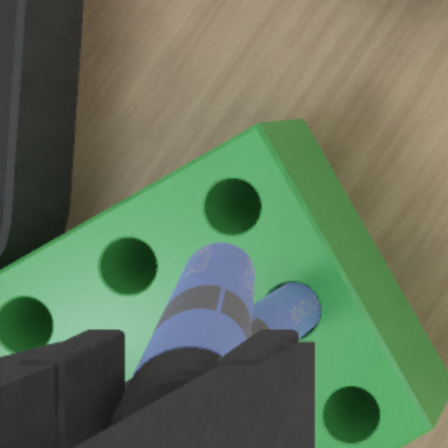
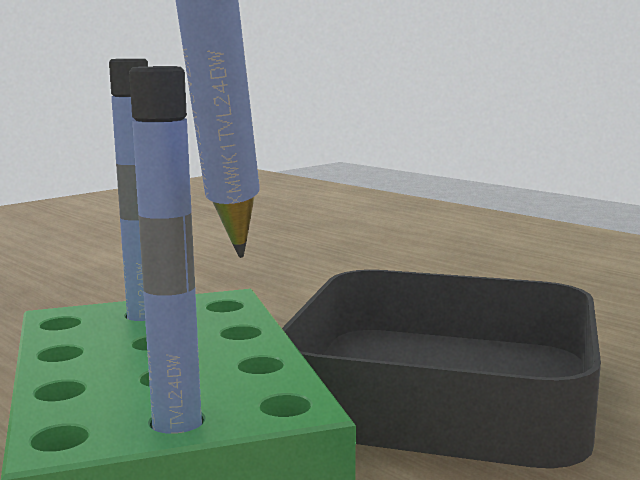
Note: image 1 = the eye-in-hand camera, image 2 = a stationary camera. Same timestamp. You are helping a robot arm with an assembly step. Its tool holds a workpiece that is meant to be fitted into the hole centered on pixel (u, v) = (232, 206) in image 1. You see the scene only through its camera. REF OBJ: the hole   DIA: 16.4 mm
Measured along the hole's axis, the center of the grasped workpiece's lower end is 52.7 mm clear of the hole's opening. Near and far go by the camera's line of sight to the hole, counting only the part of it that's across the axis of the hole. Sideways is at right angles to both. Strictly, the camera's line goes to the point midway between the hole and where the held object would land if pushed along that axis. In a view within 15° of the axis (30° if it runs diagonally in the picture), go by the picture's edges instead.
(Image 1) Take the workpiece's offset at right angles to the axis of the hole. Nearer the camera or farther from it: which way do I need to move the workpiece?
Farther from it.
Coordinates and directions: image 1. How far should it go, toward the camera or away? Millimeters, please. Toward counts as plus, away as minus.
-11 mm
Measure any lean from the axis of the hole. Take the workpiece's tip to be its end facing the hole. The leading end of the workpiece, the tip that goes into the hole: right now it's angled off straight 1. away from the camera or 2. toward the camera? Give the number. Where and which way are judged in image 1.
1
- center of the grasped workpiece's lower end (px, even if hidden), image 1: (222, 263)
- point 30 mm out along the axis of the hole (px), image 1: (194, 218)
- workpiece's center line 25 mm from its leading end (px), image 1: (218, 279)
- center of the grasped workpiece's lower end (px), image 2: (241, 256)
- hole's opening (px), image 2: (285, 404)
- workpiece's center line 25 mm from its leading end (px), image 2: (230, 178)
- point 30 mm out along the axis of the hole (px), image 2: (283, 315)
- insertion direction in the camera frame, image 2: [0.01, 0.97, 0.24]
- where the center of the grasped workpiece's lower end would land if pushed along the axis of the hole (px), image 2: (246, 423)
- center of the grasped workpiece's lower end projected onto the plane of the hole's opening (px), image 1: (285, 234)
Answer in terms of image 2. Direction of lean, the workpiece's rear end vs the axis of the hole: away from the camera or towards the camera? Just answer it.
towards
